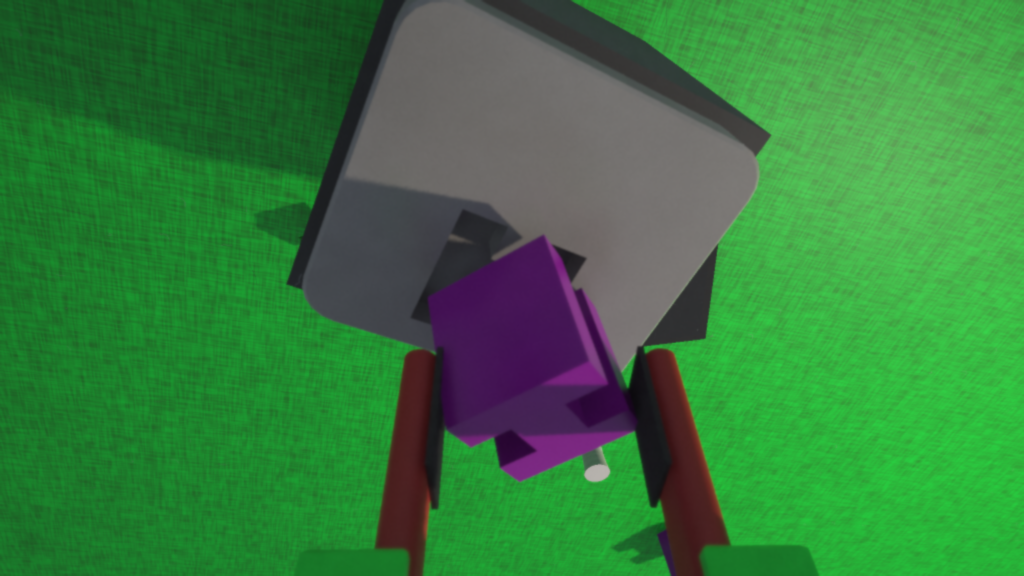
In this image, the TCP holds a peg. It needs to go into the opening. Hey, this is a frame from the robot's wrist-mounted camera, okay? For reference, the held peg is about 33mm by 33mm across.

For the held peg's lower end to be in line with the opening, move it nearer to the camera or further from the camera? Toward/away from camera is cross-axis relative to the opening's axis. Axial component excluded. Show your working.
Leading end at (515, 302), opening at (497, 288)
Gap along the axis ≈ 4.2 mm
Pushed straight in, it lands at (514, 293)
Its miss has a component of 7.8 px further from the camera
Scale that way ≈ 3.11 px/mm
Offset = 7.8 / 3.11 = 2.5 mm
Answer: Nearer
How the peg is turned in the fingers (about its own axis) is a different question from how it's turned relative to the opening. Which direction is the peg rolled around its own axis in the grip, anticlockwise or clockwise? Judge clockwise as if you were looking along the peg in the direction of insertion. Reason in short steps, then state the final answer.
Across its leading end, its midline runs from (462, 330) to (571, 273)
Square in the fingers, that would run from (453, 311) to (576, 294)
So it's rolled about 29° anticlockwise
Answer: Anticlockwise
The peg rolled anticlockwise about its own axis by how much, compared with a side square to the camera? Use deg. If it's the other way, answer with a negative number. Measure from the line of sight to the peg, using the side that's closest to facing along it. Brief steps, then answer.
Across its leading end, its midline runs from (462, 330) to (571, 273)
Square to the camera, that would run from (455, 319) to (576, 285)
So it's rolled about 18° anticlockwise
Answer: +18
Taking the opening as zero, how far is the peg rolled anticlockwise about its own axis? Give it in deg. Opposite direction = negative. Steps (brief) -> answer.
Across its leading end, its midline runs from (462, 330) to (571, 273)
Matched to the opening, that would run from (488, 342) to (547, 257)
So it's rolled about 34° clockwise
Answer: -34
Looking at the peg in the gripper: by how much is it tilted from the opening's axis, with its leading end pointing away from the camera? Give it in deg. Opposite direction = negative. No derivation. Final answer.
-12
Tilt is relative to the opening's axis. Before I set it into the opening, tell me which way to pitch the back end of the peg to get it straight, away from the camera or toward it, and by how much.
Toward the camera by 12°
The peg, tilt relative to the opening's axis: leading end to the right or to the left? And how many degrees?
Left, 4°
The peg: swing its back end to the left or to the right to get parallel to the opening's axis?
Left
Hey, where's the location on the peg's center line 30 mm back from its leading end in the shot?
(541, 397)
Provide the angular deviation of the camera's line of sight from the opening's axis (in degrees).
34°
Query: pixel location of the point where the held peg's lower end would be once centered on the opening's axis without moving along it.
(498, 297)
